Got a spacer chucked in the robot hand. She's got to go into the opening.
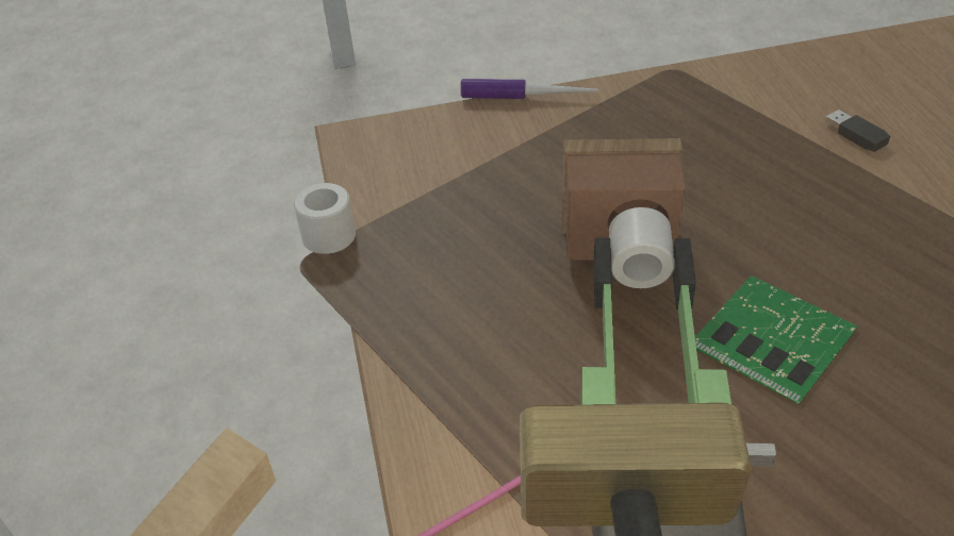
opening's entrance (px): (638, 223)
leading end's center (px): (639, 230)
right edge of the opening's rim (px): (669, 219)
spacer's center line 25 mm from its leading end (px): (642, 263)
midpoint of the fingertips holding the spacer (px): (641, 251)
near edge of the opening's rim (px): (635, 199)
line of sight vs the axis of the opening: 41.7°
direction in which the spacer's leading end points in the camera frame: [0.07, -0.70, 0.71]
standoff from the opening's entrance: 8.5 mm
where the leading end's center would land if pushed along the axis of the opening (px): (638, 219)
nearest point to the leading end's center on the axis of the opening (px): (639, 233)
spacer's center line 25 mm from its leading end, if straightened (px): (643, 263)
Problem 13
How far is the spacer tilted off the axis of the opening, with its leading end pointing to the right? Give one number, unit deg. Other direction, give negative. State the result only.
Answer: 1.5
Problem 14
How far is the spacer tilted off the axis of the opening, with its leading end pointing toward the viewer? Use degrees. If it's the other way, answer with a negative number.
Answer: 0.3
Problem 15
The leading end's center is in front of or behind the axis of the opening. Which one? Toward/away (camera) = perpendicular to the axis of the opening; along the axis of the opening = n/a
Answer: in front
